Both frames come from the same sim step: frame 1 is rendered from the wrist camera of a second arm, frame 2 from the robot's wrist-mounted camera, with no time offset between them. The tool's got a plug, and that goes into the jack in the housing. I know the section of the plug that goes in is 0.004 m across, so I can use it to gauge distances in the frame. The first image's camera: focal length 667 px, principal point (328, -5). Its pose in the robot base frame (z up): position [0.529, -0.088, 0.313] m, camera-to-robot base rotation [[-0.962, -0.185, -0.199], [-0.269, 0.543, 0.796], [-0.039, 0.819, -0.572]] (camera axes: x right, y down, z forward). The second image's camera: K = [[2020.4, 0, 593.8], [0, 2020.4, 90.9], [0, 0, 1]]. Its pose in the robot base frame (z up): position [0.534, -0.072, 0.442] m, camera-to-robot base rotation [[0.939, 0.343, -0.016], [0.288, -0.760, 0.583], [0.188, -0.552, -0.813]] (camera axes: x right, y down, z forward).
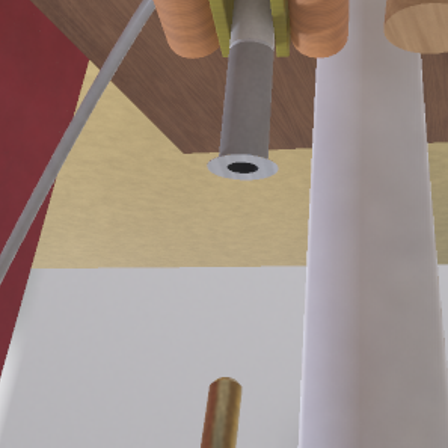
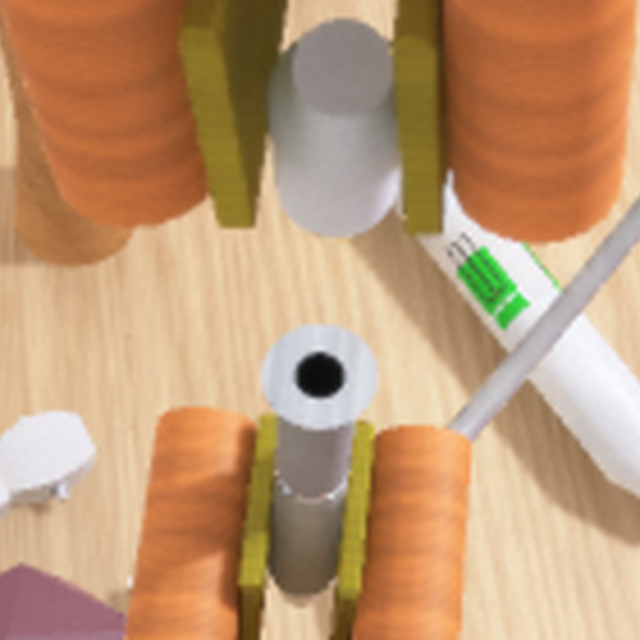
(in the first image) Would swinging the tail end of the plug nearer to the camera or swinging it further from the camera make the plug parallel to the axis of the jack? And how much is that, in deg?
21° further
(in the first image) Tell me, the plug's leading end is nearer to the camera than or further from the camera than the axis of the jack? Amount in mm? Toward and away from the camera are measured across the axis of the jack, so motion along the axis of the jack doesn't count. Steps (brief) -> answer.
The first image: tip at (226, 382), jack at (242, 167)
The second image: tip at (333, 220), jack at (319, 375)
Let g be the gap along the axis, d the offset away from the first image's camera, and s the offset to the right in the first image
s ≈ 0.0 mm
In the first image it looks 25.3 mm out along the axis: 0.94 g + 0.35 d = 25.3
In the second image it looks 11.9 mm out along the axis: 0.44 g + 0.89 d + 0.14 s = 11.9
Solving: g = 26.9 mm, d = 0.1 mm
=> 0.1 mm further
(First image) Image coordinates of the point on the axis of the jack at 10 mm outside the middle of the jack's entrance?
(237, 238)
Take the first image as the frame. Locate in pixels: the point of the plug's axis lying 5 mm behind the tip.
(220, 428)
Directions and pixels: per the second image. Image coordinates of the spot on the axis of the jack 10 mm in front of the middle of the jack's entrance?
(324, 323)
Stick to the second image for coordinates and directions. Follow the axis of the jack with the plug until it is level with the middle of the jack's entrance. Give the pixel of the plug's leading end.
(320, 374)
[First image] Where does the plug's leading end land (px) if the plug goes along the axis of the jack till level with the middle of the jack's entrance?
(242, 167)
